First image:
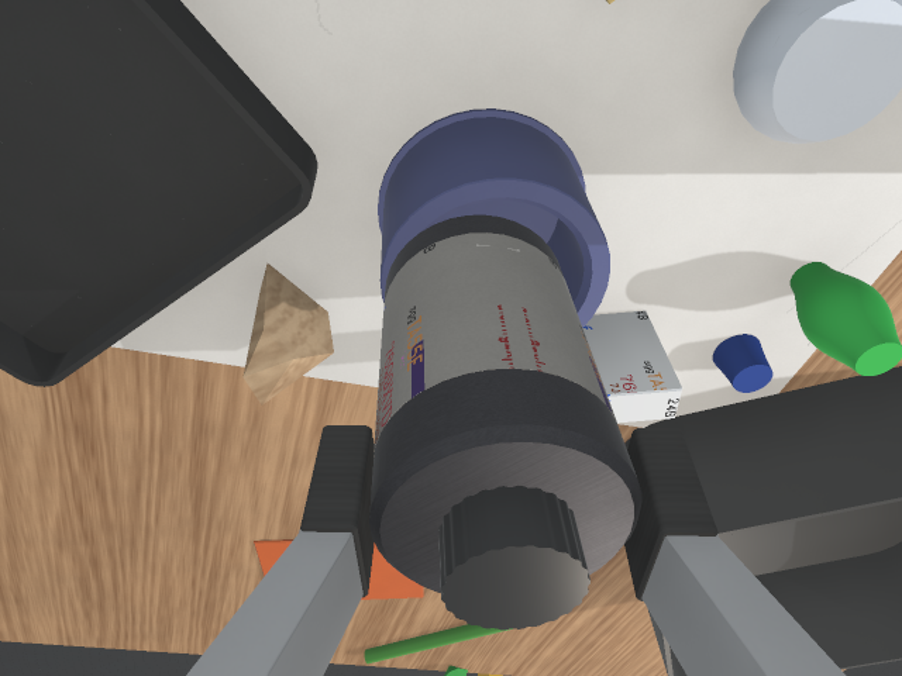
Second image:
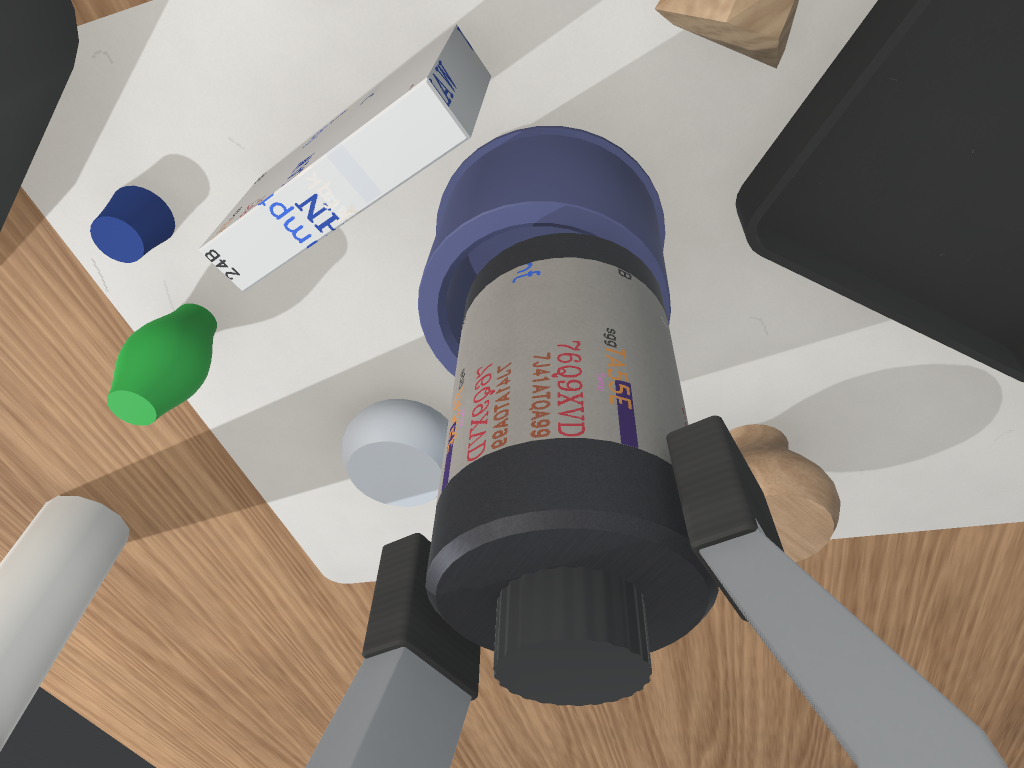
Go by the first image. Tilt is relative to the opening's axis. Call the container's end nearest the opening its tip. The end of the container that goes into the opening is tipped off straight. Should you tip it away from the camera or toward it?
toward

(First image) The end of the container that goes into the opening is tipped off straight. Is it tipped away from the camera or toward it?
away

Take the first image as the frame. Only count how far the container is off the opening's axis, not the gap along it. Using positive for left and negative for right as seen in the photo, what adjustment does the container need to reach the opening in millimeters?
-6.6 mm

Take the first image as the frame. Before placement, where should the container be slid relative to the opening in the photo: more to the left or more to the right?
It should be slid more to the right.

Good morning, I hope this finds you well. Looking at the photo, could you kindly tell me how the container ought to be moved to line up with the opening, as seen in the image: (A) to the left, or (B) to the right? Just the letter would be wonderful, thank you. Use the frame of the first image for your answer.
B
